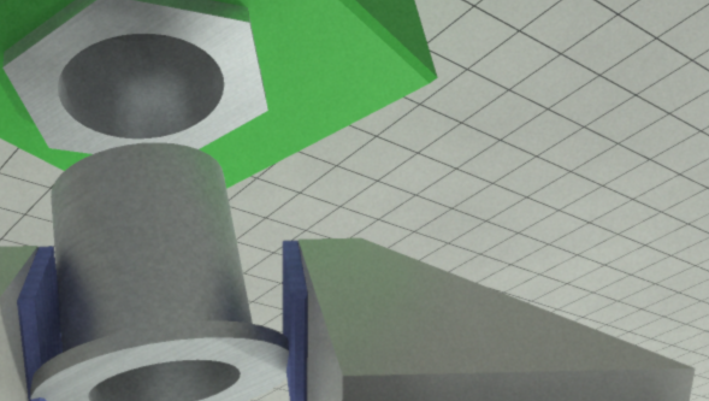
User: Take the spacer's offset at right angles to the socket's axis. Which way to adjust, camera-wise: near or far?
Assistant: Far.
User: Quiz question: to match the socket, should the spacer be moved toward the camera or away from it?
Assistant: Away from it
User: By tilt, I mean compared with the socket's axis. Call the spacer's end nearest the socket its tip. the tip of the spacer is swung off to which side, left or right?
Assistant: left
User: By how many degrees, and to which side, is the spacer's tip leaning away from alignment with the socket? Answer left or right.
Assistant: 5 degrees, left
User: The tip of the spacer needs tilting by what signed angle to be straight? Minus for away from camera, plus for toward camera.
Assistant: -4°
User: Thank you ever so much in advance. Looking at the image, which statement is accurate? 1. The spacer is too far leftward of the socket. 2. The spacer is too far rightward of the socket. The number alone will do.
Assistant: 1
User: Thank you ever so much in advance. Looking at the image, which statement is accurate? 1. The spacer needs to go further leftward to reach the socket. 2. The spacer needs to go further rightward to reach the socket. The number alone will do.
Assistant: 2
